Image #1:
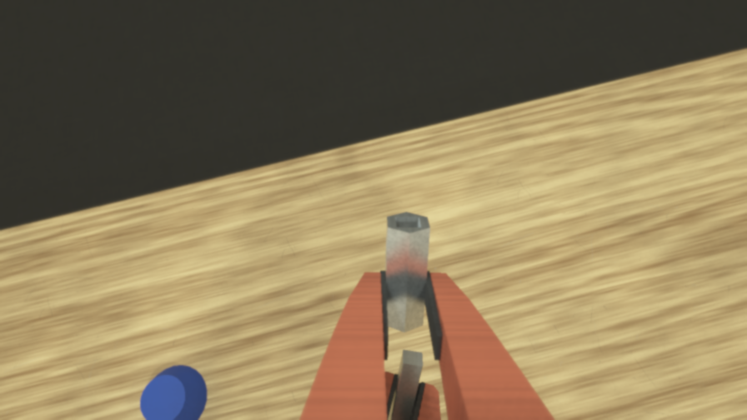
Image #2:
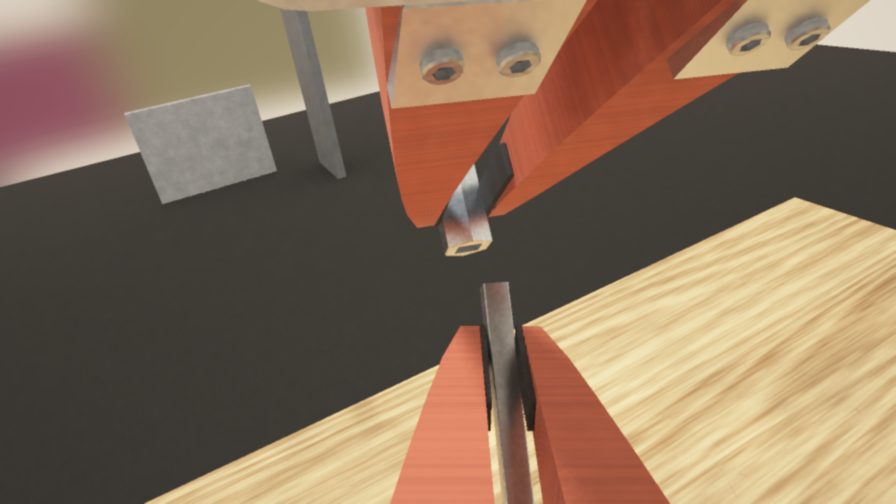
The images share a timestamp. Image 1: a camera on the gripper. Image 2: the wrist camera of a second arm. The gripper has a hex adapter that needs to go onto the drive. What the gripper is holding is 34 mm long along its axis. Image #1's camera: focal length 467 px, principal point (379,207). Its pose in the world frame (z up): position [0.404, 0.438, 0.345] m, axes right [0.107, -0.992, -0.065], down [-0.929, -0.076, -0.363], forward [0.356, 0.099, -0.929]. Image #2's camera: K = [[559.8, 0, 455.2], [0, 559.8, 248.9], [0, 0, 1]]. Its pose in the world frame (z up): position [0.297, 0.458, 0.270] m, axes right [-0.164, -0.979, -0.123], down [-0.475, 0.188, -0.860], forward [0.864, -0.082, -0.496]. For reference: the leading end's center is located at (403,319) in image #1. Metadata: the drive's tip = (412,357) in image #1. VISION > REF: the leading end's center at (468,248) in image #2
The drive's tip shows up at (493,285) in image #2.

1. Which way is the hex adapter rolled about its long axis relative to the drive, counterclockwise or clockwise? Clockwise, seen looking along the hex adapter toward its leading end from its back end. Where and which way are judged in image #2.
counterclockwise

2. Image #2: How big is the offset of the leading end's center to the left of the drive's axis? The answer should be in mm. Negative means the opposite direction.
6

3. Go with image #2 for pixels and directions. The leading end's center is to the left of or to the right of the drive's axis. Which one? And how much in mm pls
6 mm left

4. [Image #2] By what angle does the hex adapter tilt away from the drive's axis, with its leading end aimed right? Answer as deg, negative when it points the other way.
7

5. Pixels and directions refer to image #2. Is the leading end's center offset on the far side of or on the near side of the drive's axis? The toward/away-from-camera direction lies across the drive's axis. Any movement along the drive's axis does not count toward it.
far side

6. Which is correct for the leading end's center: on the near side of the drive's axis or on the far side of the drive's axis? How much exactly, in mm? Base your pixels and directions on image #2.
3 mm to the far side
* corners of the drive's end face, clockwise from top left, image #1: (402,349), (422,352), (423,366), (402,363)
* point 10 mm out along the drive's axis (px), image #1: (418,332)
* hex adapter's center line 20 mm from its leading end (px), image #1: (405,263)
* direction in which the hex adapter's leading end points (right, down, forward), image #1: [-0.02, 0.91, 0.42]
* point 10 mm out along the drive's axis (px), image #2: (489,247)
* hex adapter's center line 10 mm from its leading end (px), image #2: (460,213)
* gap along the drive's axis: 11 mm
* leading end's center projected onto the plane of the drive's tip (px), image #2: (472,290)
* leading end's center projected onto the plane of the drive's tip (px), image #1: (397,347)

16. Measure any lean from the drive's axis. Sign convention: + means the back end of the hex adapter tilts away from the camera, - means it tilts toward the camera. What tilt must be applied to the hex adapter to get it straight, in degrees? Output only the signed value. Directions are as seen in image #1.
+2

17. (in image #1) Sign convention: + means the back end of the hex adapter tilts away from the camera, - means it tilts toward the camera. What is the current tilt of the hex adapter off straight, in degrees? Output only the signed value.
-2
